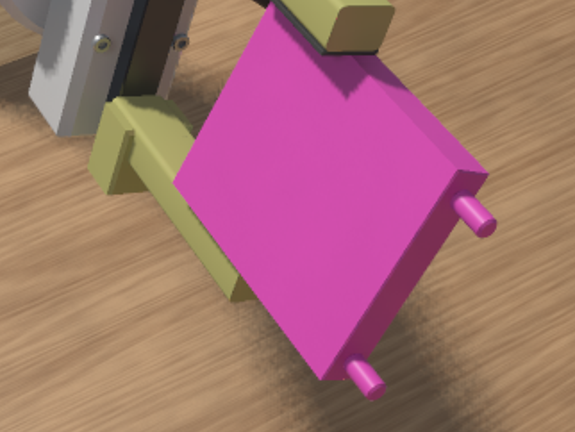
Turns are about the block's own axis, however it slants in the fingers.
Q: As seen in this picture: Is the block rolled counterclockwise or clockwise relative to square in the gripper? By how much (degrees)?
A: 12° clockwise

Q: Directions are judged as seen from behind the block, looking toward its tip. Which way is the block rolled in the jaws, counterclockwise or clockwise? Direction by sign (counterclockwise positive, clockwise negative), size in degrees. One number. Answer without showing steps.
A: 12

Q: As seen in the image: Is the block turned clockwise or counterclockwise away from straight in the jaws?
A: clockwise
